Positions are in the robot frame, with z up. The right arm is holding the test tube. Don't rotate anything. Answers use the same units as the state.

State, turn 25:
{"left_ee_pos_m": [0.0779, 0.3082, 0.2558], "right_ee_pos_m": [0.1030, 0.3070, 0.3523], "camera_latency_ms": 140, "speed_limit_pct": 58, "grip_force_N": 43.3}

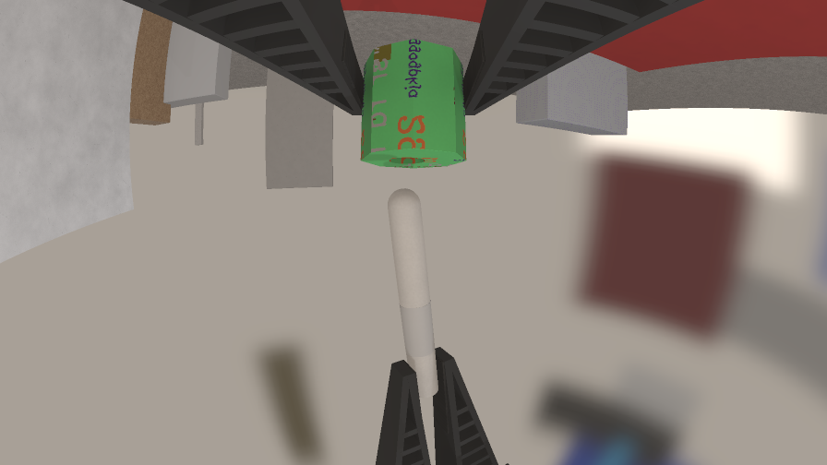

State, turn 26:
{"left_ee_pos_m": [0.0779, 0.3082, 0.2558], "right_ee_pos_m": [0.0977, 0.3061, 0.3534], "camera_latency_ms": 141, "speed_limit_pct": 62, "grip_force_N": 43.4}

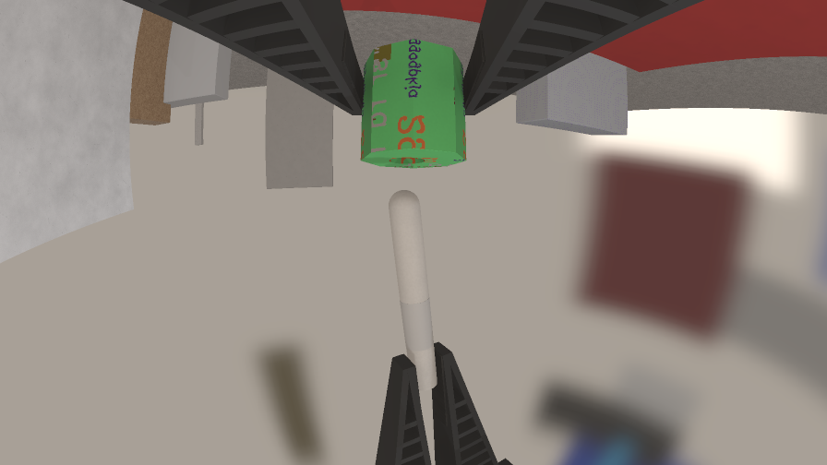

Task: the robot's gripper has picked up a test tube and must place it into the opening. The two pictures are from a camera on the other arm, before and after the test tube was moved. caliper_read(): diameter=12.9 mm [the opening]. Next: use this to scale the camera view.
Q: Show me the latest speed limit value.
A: 62%

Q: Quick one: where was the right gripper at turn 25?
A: [0.1030, 0.3070, 0.3523]

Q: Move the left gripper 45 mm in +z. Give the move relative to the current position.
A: [0.0000, 0.0000, 0.0450]
